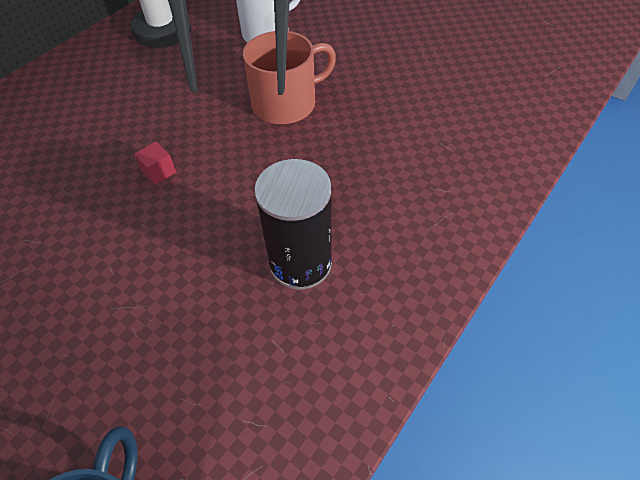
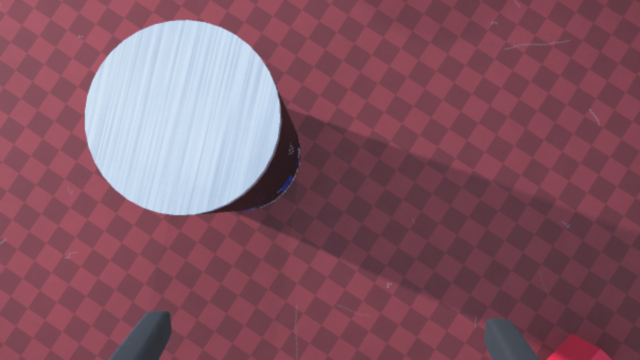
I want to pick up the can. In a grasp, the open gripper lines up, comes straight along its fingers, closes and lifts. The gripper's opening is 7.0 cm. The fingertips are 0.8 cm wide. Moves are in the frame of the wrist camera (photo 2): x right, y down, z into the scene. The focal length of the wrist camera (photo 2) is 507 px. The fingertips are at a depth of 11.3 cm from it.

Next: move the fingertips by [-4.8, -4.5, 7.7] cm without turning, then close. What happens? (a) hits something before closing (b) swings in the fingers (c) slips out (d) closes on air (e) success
e

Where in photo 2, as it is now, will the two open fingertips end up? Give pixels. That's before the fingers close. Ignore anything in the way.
[101, 146] and [288, 149]

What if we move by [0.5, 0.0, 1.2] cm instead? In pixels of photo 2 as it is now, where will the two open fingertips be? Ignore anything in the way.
[206, 309] and [490, 315]

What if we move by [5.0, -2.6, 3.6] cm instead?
[377, 199] and [617, 203]
